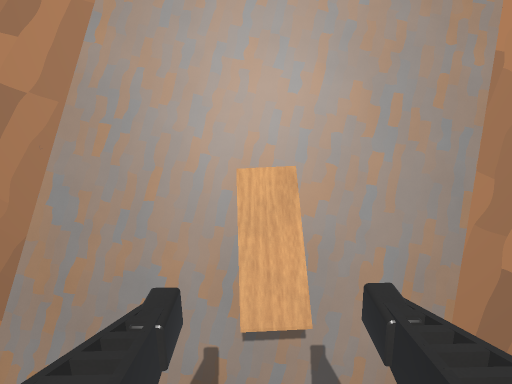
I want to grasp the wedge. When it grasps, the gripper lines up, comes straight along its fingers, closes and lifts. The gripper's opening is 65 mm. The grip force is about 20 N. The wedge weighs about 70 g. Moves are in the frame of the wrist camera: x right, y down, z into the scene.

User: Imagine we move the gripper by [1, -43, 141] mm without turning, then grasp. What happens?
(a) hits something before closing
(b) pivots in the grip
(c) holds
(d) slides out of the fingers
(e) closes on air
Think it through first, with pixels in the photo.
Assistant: Open fingertips: [223, 189] and [305, 187]
Their height above the table: 9 mm
Way in: clear.
The fingers overlap it by 4 mm from their tips.
Width at the pads: 47 mm
Once gripped, the pads press on it about 5° from head-on.
Weight: about 70 g
Center of mass: [271, 262]
The pads can hold that.
Answer: c

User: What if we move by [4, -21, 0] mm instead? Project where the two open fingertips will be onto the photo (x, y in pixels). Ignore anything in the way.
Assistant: [194, 248] and [374, 244]

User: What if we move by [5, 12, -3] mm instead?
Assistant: [194, 342] and [379, 339]

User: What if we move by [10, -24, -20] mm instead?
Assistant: [201, 250] and [417, 245]

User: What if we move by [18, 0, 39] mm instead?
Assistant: [237, 278] and [372, 275]

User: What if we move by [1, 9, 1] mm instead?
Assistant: [185, 329] and [364, 326]

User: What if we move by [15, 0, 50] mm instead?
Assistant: [233, 272] and [360, 269]

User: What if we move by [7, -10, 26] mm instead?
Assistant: [210, 264] and [358, 260]
